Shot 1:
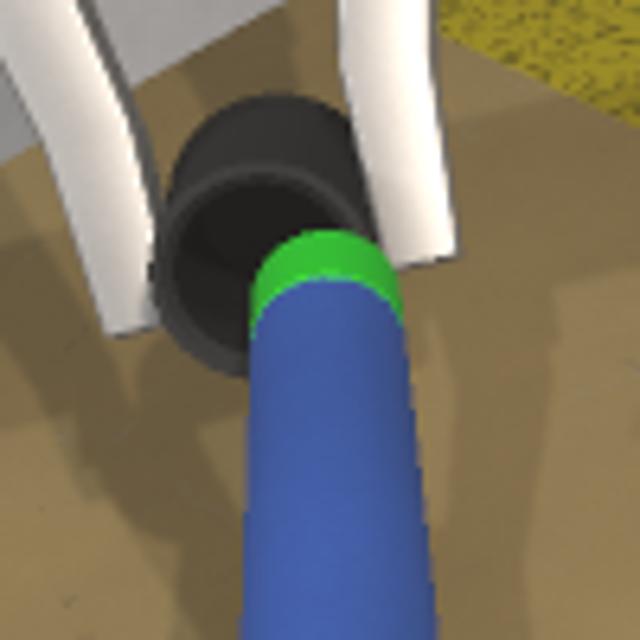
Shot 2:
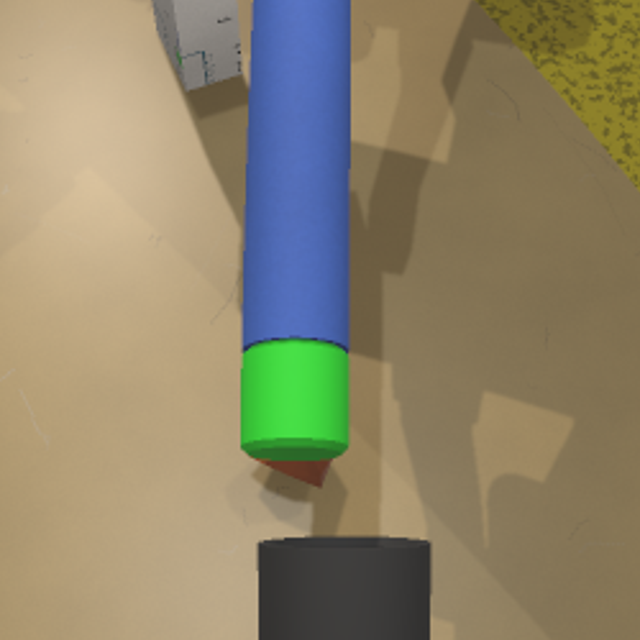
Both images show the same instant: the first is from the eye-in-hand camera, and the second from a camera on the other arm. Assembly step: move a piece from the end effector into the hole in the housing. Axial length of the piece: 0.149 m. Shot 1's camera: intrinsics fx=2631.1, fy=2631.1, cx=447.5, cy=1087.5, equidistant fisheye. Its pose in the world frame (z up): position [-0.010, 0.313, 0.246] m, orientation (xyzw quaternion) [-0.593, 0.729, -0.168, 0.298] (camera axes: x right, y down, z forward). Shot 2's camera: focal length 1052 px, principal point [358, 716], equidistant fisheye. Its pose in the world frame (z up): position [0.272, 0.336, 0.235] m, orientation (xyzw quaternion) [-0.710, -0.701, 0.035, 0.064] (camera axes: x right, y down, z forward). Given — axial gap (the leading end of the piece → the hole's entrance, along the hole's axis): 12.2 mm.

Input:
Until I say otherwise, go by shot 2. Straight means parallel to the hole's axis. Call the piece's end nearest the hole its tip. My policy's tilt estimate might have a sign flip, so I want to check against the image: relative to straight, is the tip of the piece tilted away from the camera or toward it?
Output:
The tip is tilted toward the camera.

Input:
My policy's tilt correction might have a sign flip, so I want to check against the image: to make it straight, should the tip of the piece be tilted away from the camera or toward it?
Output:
The tip should be tilted away from the camera.

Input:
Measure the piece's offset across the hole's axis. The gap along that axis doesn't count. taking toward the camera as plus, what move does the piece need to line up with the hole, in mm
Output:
+2.1 mm

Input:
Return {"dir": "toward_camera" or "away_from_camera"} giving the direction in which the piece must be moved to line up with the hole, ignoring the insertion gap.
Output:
{"dir": "toward_camera"}

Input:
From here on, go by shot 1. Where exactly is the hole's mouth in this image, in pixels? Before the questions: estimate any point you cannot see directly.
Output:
[261, 272]

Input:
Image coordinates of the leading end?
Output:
[326, 296]

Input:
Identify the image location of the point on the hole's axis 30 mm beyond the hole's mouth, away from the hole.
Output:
[247, 333]

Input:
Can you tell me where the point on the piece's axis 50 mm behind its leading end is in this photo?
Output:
[334, 499]

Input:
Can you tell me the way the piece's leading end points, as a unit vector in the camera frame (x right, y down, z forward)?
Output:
[-0.05, -0.61, 0.79]

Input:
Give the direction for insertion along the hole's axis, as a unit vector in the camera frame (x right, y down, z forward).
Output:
[-0.02, -0.48, 0.87]

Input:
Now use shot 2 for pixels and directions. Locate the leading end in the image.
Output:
[294, 454]

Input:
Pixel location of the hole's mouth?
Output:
[344, 542]

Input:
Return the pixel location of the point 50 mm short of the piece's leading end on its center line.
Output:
[298, 129]

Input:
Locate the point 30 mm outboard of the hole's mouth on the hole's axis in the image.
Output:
[344, 325]

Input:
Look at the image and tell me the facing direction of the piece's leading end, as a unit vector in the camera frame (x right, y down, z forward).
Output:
[0.00, 1.00, 0.09]

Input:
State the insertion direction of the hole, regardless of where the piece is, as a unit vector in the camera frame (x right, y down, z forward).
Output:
[0.00, 0.97, 0.24]

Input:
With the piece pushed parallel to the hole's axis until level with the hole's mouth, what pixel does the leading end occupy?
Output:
[295, 541]

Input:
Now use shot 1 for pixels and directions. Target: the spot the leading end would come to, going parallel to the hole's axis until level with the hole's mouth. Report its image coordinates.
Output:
[329, 273]
